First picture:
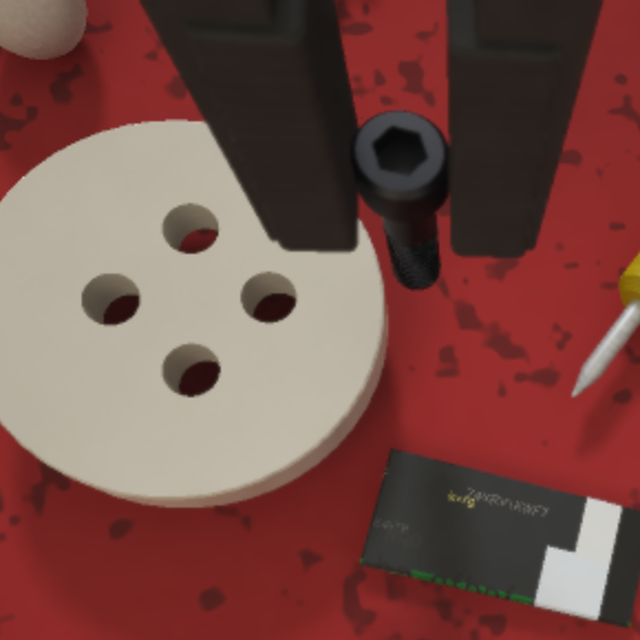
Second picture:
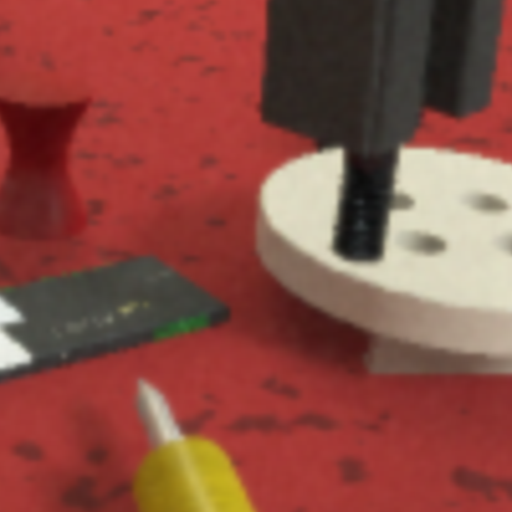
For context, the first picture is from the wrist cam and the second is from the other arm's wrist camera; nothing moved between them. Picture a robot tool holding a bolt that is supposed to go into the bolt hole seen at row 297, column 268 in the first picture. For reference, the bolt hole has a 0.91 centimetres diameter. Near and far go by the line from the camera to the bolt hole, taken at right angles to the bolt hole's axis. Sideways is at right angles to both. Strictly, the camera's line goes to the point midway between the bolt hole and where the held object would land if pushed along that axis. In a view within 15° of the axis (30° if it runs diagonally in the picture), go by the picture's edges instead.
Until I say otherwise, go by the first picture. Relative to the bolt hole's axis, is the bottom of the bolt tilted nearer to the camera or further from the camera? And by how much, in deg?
0°
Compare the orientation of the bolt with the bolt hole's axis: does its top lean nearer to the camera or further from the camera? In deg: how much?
0°
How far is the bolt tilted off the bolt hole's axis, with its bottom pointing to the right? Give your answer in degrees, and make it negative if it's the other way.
+1
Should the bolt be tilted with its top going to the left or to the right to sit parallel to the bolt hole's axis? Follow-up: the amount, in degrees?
right, 1°
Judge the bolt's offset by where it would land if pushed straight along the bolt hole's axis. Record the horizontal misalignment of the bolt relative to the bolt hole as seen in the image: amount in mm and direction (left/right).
24.4 mm right
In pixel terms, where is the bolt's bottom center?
(416, 269)
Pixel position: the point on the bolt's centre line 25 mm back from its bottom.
(403, 174)
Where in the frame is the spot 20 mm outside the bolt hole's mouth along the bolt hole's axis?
(233, 232)
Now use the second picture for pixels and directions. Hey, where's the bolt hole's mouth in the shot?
(419, 242)
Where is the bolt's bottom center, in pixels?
(357, 253)
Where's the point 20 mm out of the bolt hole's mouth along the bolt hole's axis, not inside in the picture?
(437, 123)
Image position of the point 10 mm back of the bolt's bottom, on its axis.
(366, 188)
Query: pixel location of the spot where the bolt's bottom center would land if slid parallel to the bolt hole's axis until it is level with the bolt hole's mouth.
(351, 294)
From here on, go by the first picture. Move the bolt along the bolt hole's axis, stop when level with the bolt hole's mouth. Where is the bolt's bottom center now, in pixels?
(418, 287)
